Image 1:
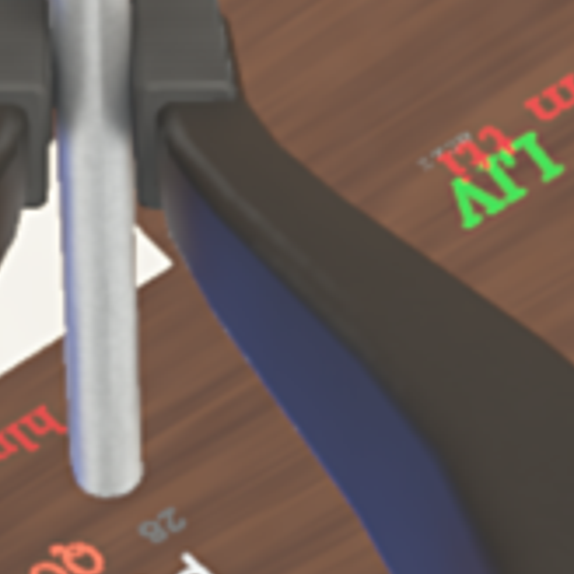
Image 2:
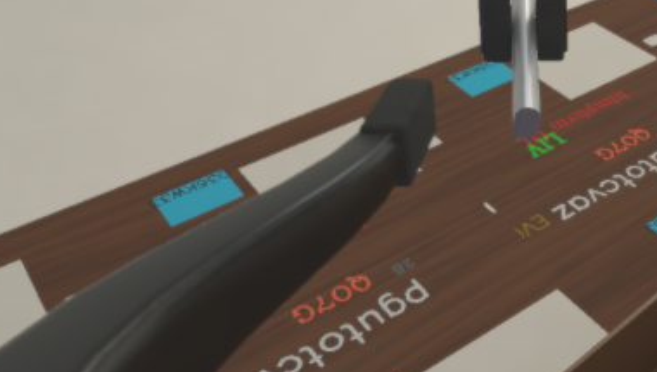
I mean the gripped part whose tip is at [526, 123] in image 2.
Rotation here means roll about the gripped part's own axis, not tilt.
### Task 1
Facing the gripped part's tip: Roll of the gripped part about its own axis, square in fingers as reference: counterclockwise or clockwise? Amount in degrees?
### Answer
clockwise, 10 degrees
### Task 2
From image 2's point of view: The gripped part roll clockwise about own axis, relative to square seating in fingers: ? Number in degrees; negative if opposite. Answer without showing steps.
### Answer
10
